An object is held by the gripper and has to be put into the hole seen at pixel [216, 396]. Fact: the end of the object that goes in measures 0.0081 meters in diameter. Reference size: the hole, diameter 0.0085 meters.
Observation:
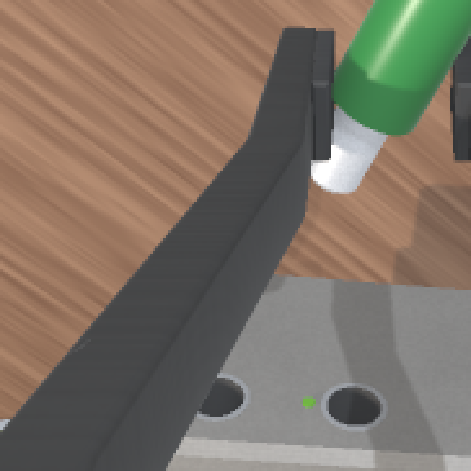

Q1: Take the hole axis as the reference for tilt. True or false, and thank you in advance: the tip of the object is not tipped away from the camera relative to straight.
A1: False
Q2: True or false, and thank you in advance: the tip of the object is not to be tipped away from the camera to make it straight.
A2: True
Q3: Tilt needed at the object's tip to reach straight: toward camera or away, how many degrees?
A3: Toward, 2°
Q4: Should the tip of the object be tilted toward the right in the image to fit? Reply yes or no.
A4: yes
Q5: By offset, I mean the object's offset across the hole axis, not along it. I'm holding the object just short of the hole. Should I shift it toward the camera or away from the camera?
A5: I should shift it away from the camera.
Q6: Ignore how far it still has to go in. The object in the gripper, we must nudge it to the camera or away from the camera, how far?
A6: Away from the camera, 1 mm.
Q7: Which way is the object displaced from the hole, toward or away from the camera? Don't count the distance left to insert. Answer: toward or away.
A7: toward
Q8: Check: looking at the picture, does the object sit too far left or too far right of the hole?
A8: Too far right
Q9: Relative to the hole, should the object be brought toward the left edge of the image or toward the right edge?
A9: It should be brought toward the left edge.
